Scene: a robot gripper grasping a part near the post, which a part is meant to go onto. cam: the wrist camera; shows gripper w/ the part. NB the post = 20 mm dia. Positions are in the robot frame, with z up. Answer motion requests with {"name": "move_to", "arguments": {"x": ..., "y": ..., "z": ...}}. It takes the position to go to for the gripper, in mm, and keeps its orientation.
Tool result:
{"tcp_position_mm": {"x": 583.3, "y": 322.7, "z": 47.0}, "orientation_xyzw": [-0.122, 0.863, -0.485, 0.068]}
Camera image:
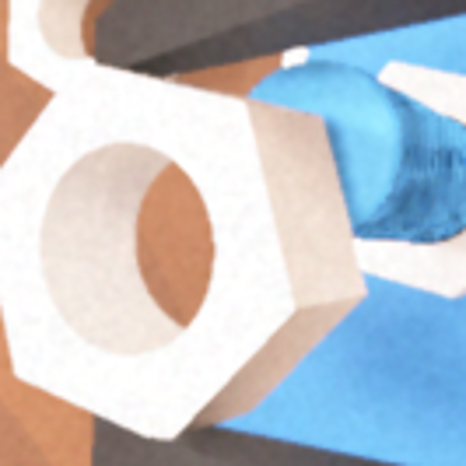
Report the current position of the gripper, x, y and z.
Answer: {"x": 583.3, "y": 322.7, "z": 47.0}
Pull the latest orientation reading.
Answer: [-0.122, 0.863, -0.485, 0.068]
